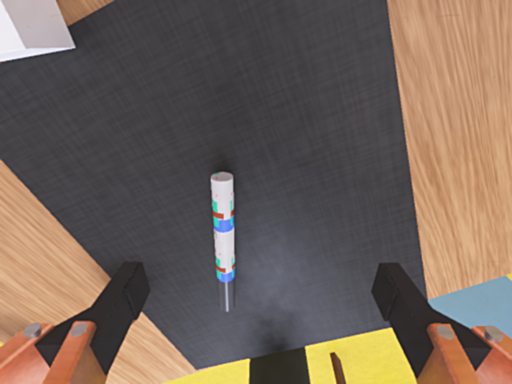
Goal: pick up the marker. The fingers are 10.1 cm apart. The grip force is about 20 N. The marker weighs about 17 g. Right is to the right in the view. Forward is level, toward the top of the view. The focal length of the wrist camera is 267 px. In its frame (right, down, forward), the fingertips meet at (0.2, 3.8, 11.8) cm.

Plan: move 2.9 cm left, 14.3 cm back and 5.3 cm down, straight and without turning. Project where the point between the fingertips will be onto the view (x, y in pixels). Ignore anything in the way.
(225, 347)

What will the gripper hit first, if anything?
Nothing
